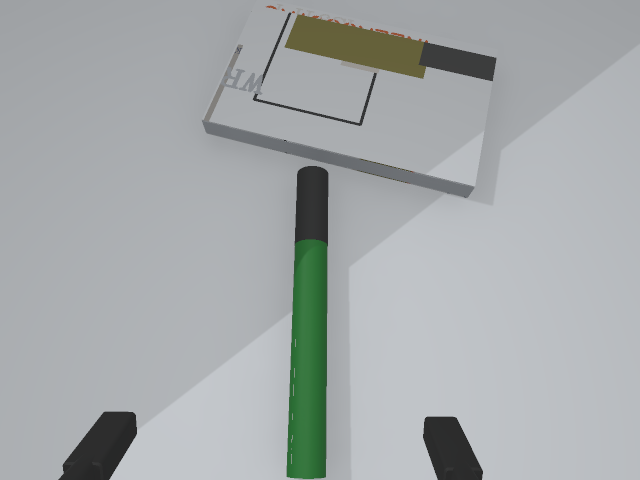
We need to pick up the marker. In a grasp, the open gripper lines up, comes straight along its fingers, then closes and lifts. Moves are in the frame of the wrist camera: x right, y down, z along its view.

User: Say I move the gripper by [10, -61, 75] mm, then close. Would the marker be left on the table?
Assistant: No

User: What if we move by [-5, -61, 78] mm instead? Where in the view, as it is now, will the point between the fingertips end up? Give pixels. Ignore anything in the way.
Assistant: [283, 235]

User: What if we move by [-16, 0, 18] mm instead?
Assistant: [241, 404]

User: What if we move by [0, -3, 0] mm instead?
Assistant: [280, 415]

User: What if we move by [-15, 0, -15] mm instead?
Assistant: [225, 445]
